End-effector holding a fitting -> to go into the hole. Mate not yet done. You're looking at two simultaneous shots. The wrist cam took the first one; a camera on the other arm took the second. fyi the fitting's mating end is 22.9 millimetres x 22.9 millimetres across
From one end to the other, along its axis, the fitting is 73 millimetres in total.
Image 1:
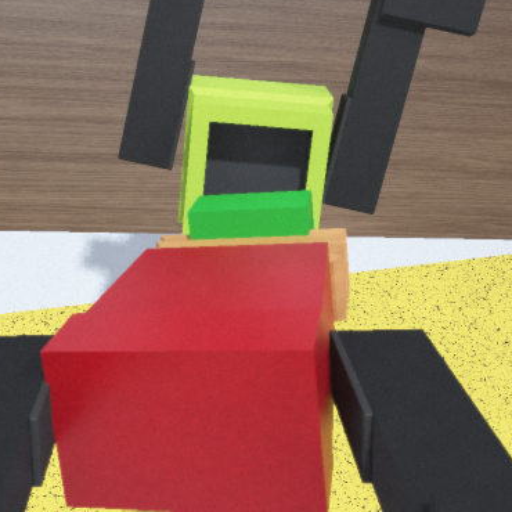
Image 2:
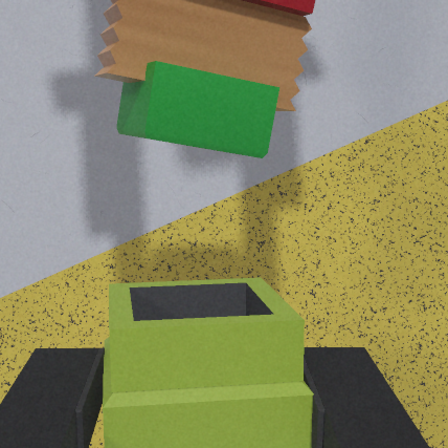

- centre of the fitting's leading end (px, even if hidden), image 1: (260, 244)
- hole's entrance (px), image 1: (255, 175)
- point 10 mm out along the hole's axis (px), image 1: (257, 187)
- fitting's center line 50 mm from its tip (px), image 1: (215, 352)
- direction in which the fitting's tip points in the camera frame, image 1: [0.23, -0.26, 0.94]
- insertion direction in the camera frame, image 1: [0.05, -0.28, 0.96]
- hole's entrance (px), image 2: (195, 299)
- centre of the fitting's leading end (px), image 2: (187, 145)
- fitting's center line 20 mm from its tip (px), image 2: (205, 37)
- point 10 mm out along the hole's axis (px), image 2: (195, 247)
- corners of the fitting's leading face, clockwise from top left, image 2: (118, 133), (146, 138), (262, 158), (219, 151)
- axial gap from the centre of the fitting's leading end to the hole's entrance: 28 mm
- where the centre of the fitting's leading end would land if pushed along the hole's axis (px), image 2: (189, 291)
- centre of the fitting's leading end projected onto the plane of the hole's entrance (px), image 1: (254, 203)
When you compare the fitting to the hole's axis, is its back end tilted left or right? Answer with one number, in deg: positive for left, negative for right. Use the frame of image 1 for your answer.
+10
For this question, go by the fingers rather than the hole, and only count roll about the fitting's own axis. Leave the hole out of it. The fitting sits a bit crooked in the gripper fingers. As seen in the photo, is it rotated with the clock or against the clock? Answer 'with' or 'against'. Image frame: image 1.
against
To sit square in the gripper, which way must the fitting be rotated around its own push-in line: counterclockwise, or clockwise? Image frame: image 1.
It must be rotated clockwise, by 5 degrees.
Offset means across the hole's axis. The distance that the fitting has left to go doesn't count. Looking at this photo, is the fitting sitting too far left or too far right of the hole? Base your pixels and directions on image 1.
It's sitting too far left.
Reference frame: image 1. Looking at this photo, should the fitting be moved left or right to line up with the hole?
It should be moved right.
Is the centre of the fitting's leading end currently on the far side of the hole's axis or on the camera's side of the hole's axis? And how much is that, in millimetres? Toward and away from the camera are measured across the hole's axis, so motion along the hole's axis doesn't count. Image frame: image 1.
far side, 7 mm
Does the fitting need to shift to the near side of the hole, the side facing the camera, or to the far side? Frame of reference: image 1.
near
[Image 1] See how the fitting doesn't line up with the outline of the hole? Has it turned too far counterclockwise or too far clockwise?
counterclockwise
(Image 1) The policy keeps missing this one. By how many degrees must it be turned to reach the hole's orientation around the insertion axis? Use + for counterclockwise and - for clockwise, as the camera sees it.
-11°
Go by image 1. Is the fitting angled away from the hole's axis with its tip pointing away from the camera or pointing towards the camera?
away
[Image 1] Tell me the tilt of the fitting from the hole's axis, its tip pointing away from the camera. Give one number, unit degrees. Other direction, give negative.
+2
